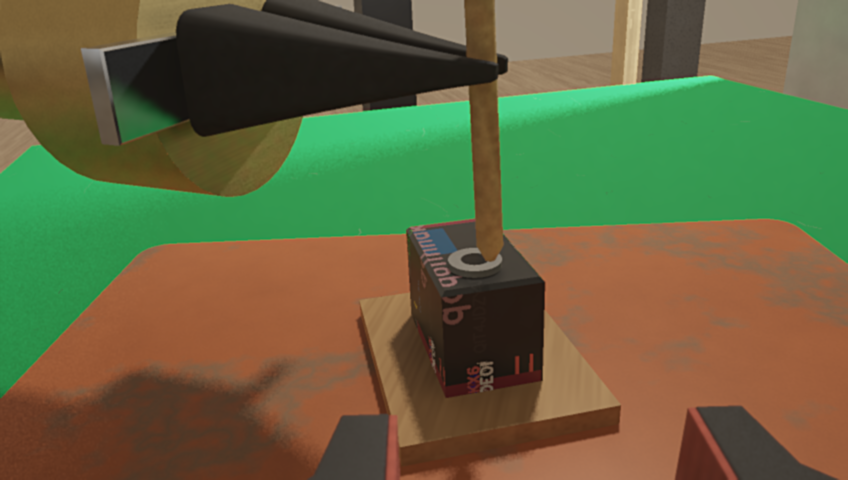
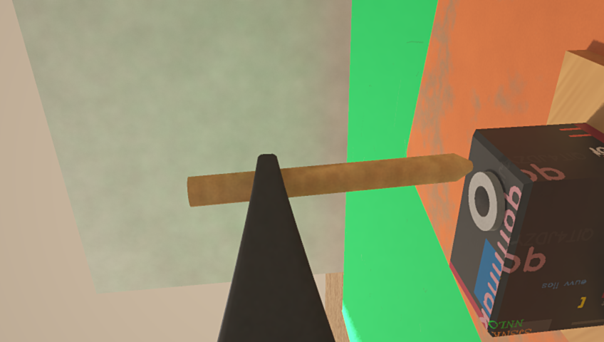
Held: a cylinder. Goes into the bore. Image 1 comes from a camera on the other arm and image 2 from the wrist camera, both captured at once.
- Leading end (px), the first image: (490, 259)
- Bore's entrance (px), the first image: (474, 258)
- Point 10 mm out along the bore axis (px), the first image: (474, 228)
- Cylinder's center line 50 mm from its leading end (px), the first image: (483, 86)
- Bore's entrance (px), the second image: (481, 201)
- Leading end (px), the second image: (470, 165)
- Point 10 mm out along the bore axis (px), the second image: (447, 204)
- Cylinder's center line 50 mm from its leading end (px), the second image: (287, 182)
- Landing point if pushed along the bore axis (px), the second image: (486, 164)
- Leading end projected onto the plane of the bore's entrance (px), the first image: (490, 273)

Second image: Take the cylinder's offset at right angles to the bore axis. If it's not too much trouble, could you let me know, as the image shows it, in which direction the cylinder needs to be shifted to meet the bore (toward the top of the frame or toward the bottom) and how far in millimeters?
Toward the bottom of the frame, 10 mm

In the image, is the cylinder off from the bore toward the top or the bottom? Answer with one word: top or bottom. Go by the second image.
top

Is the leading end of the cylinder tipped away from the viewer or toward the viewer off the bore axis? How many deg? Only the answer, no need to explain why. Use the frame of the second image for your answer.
Away, 1°

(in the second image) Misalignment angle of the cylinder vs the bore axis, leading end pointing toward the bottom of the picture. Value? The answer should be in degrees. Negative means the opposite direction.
-1

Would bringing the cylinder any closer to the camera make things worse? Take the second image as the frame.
Yes

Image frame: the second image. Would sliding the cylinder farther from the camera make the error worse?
No

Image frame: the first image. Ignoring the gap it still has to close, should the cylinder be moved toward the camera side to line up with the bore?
No

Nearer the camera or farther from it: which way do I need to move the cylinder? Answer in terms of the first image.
Farther from it.
